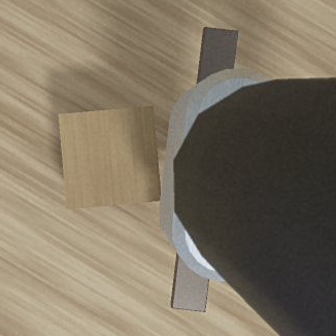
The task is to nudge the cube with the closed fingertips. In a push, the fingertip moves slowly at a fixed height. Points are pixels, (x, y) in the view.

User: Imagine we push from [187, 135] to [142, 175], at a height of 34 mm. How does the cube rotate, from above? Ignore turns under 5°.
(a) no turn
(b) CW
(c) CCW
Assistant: b
